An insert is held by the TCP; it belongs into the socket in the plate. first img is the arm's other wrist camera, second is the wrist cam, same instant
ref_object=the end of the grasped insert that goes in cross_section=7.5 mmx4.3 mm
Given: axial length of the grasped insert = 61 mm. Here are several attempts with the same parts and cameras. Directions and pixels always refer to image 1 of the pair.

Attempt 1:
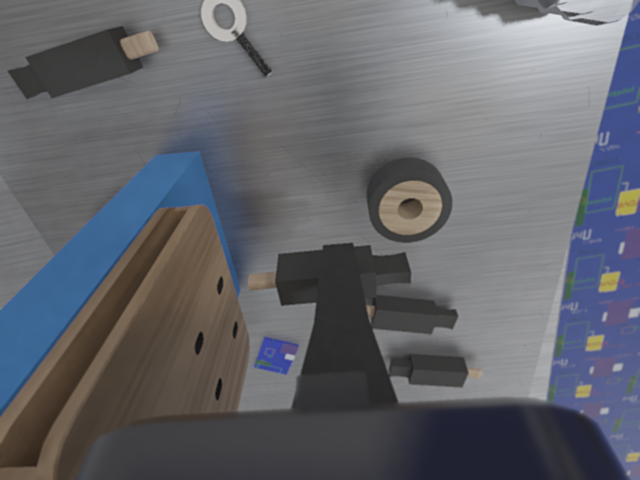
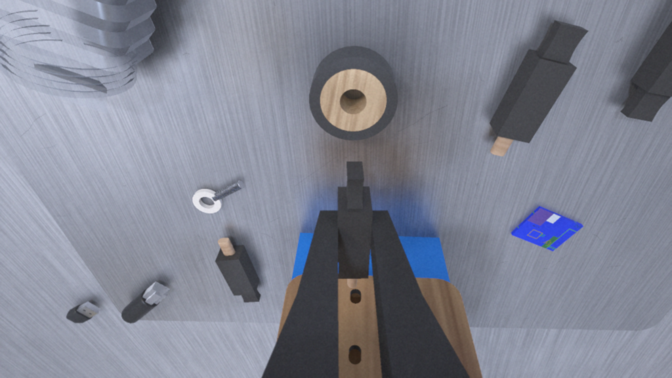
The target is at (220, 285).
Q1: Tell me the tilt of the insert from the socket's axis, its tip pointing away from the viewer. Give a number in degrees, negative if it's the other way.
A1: -1
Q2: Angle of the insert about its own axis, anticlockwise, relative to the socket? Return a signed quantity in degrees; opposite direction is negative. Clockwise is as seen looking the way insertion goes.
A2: 3
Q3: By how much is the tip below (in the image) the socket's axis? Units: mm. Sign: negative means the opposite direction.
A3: -0.5
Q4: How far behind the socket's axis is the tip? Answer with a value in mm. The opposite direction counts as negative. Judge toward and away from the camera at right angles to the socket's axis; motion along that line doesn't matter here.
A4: -2.4

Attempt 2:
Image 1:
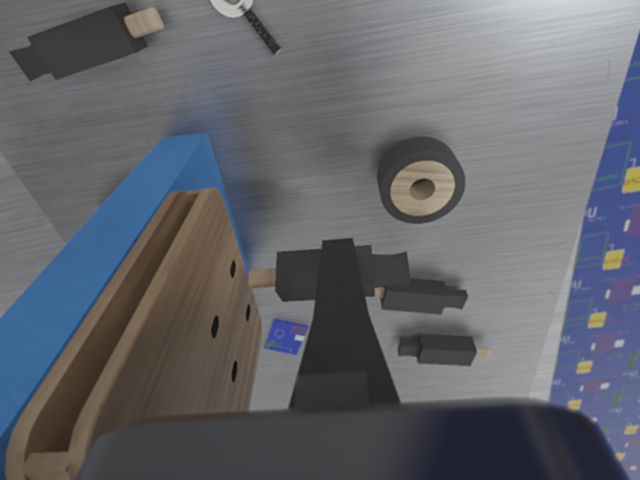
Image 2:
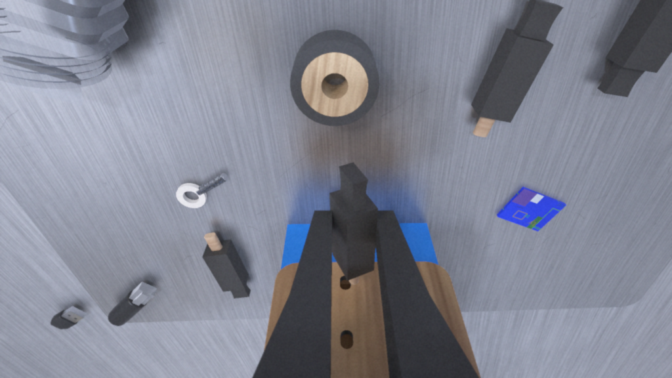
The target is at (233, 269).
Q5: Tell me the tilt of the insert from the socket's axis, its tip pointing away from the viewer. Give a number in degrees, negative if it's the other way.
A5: 2
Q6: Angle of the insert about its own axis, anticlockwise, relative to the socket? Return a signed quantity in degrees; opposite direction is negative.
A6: 24
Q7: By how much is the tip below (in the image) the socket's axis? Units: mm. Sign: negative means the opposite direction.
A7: 4.4
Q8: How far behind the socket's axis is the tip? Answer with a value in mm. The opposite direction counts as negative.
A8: 0.0

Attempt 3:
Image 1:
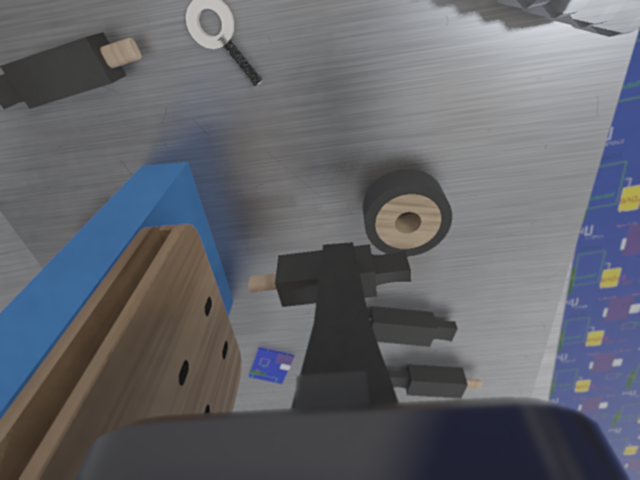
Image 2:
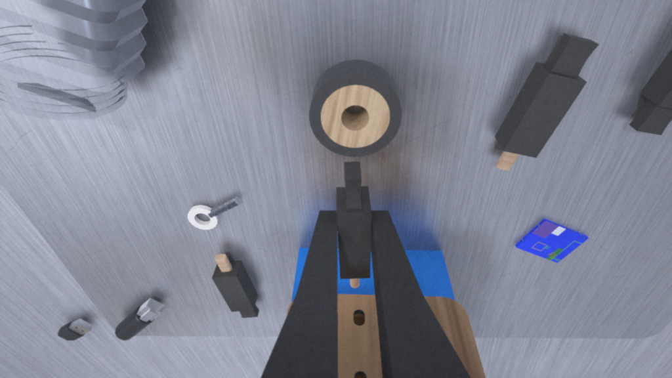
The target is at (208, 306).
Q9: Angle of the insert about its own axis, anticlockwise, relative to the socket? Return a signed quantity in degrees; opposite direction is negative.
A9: 2
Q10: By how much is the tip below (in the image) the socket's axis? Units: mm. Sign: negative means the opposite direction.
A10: -7.6
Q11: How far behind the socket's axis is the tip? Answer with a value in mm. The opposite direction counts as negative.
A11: 4.5

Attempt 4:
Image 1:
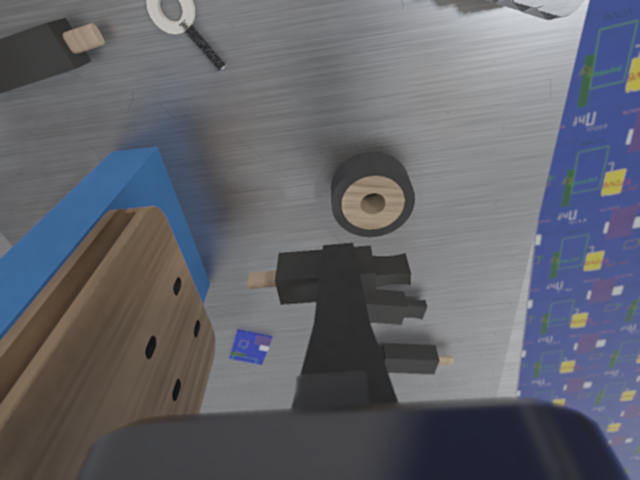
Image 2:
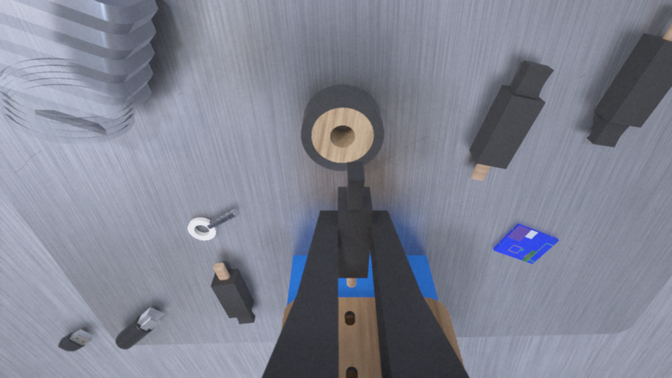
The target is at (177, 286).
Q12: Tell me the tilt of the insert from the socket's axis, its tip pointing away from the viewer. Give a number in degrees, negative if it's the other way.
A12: 0
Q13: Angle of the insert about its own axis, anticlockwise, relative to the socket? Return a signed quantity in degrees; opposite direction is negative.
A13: 0
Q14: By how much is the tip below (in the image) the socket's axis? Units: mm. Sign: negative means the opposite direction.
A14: 0.0
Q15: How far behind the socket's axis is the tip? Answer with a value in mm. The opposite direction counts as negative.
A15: 0.0

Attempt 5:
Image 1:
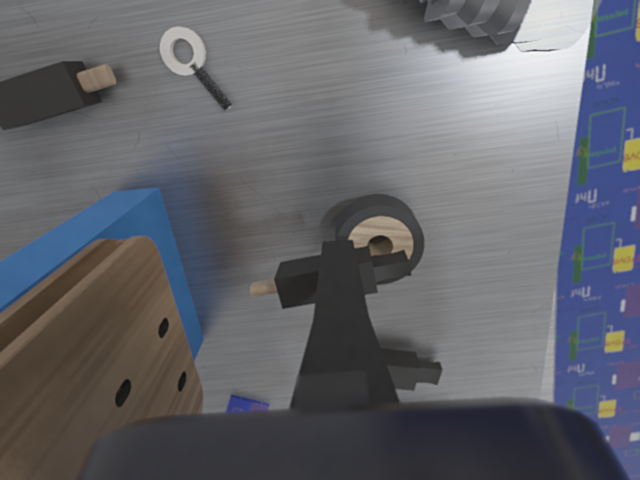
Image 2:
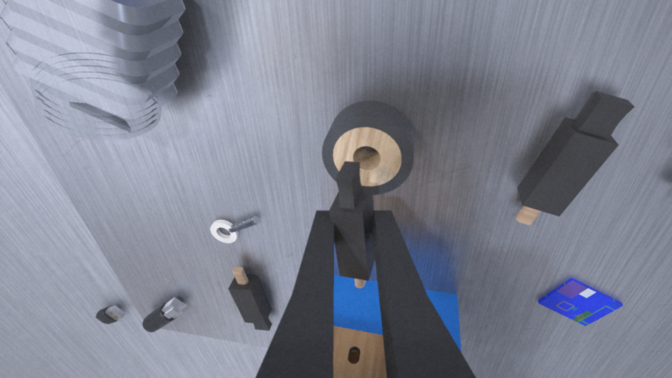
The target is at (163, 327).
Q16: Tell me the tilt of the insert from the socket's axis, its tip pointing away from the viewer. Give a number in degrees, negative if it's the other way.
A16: 4
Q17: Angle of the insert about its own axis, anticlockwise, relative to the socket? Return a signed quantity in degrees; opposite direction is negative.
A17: -6
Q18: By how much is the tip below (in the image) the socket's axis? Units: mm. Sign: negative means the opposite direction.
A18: -11.7
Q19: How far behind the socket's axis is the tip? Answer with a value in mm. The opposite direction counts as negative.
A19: 15.3
